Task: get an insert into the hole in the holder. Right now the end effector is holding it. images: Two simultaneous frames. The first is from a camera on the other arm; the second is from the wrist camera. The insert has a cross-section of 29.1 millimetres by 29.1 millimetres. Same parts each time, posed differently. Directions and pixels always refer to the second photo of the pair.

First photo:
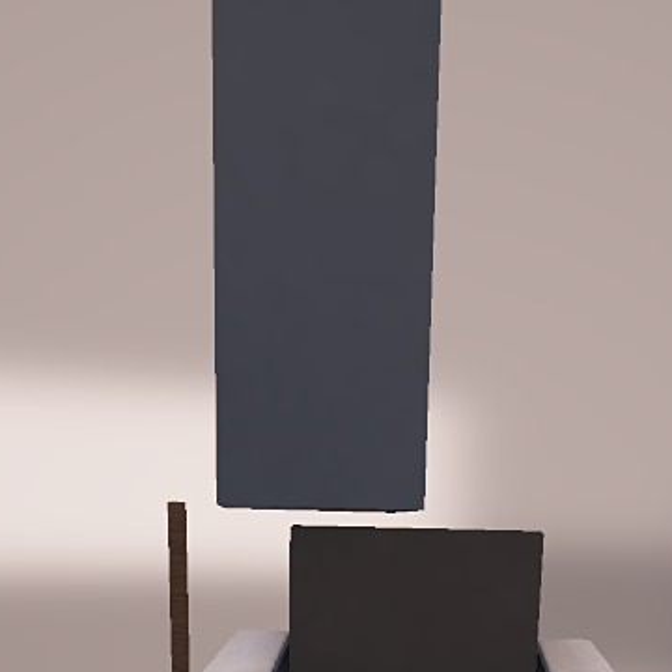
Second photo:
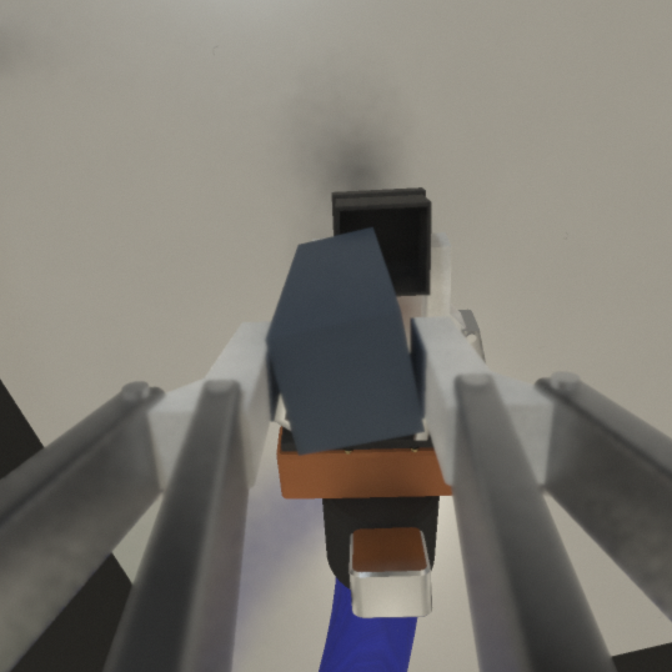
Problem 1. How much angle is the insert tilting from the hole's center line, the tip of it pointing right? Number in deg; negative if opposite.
0
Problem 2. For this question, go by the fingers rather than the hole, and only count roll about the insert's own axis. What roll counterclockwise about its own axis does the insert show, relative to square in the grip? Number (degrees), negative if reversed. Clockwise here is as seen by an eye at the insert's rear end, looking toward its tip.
11
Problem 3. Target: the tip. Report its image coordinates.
(343, 272)
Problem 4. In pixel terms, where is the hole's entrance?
(383, 252)

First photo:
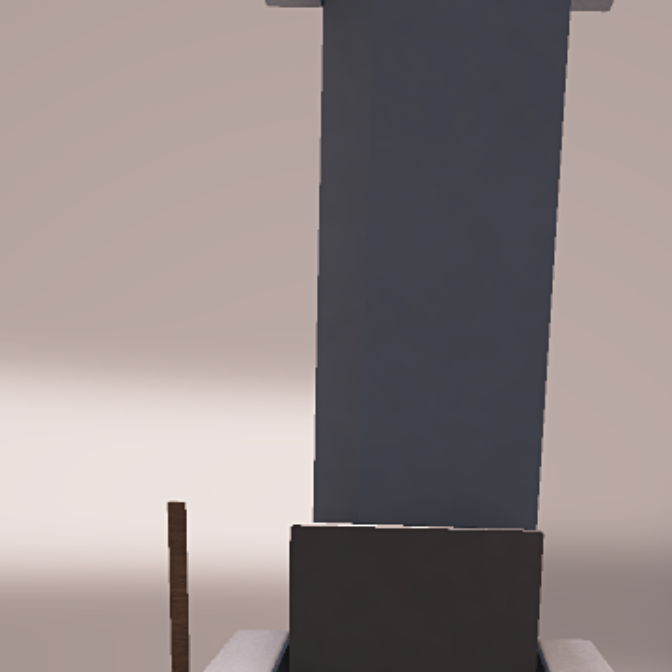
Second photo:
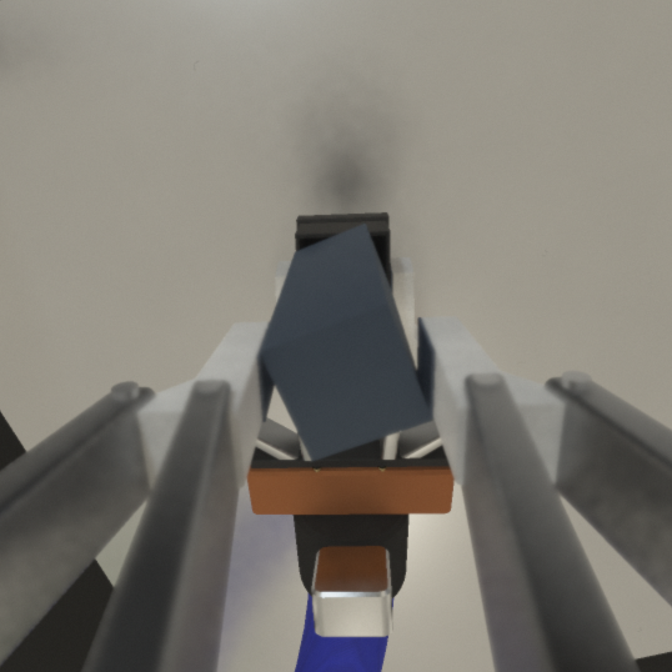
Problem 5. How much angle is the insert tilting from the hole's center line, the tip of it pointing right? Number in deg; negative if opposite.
-1
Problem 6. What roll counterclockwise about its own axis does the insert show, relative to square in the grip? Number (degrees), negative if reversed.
20
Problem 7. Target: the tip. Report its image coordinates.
(343, 272)
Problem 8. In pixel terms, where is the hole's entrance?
(343, 279)

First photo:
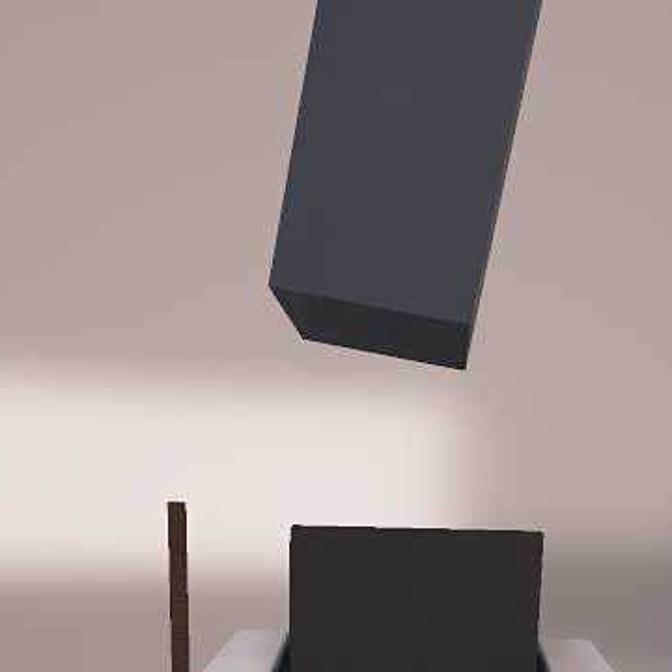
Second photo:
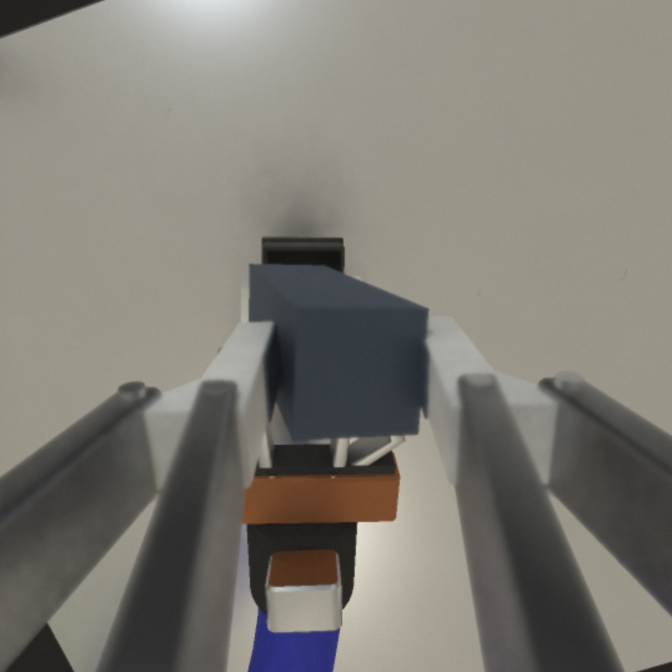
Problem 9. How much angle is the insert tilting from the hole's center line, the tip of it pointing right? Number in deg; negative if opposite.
-10
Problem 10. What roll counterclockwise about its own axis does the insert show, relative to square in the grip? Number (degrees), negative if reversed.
-5
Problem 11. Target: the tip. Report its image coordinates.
(286, 301)
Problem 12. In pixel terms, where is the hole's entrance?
(303, 288)

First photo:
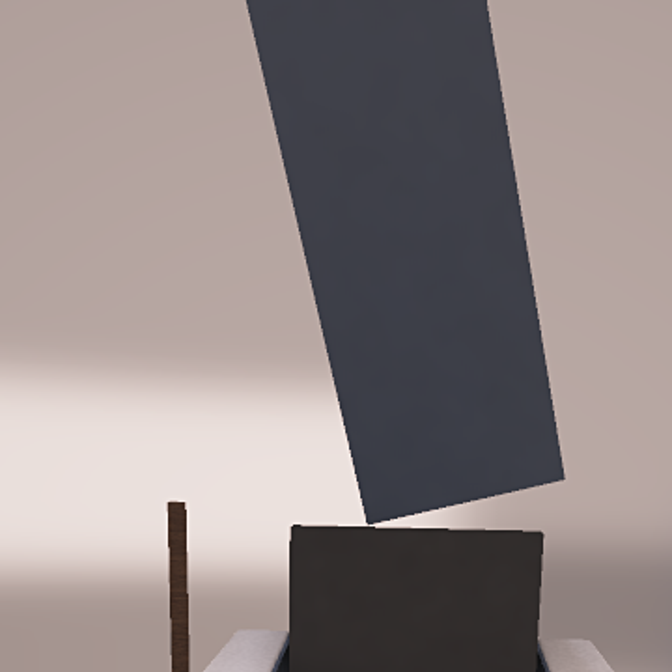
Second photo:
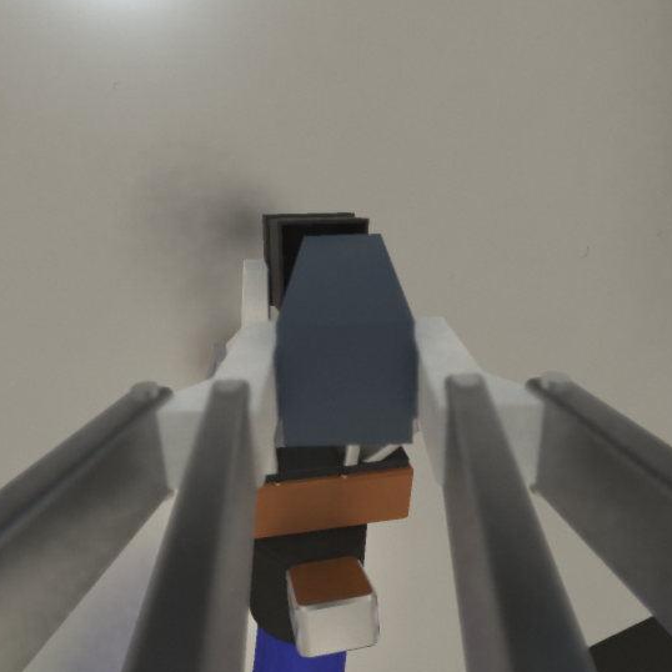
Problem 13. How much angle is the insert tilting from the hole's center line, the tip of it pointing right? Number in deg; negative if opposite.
14
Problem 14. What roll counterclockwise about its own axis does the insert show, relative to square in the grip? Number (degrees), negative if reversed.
0
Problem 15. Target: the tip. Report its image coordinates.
(343, 272)
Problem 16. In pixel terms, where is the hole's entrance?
(324, 266)

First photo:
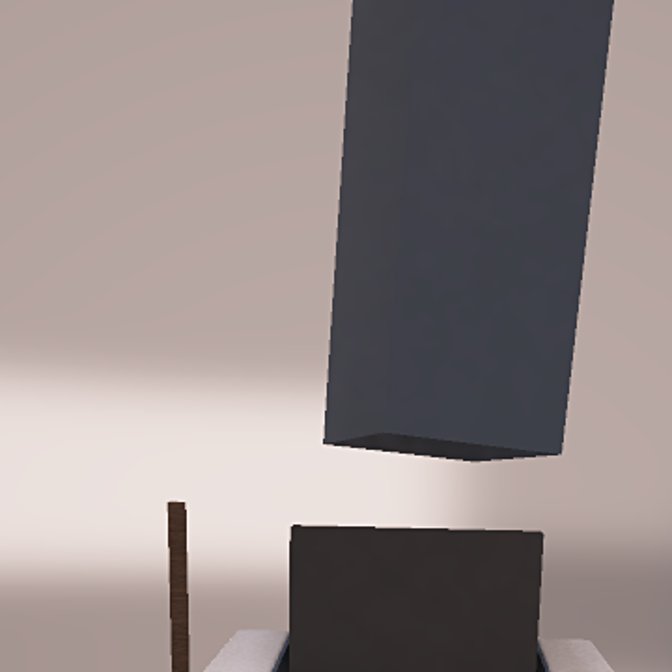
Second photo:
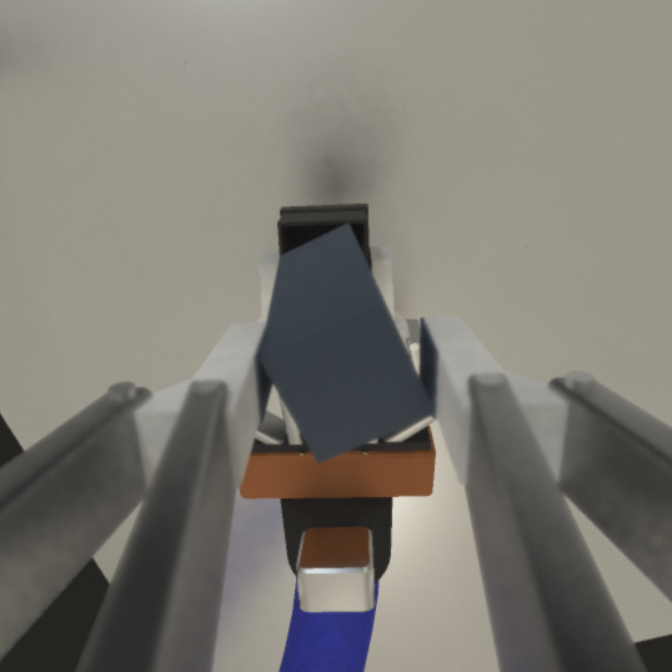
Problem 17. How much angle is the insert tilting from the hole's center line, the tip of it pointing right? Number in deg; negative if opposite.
-3
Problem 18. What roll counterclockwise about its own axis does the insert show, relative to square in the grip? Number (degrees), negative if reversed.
23
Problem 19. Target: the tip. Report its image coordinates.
(330, 273)
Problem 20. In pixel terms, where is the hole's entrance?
(324, 265)
